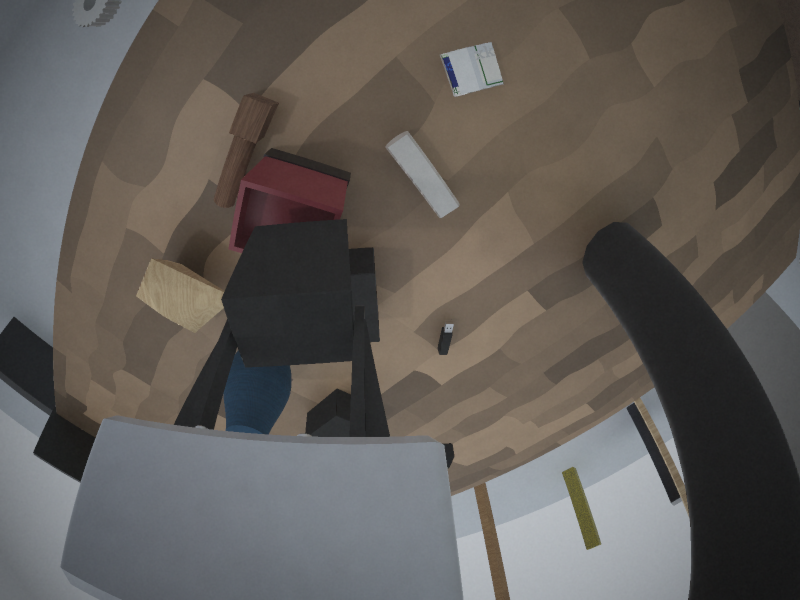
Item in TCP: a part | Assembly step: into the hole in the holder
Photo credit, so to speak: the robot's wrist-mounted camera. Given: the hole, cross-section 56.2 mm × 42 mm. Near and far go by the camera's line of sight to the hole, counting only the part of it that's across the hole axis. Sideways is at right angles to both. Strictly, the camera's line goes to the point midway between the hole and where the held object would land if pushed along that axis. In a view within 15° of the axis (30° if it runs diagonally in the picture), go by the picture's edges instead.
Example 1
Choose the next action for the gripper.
Tilt the part's back end 3° to the left and 4° further from the camera, pivoting on its leading end. Twist it 22° clockwise, as seen from its back end. Shift the part 18 mm to the left and 8 mm nearer to the camera. Then push it straight in.
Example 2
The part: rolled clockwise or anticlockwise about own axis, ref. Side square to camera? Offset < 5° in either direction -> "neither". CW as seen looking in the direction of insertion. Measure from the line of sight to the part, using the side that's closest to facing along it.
Anticlockwise
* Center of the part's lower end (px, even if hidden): (303, 252)
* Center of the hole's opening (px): (281, 230)
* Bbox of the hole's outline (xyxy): [234, 186, 335, 270]
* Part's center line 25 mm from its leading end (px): (300, 273)
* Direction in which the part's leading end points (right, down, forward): [-0.15, -0.60, 0.79]
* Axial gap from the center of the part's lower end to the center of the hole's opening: 3 mm
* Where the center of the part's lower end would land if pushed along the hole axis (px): (304, 250)
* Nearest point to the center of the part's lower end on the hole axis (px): (280, 232)
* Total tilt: 5°
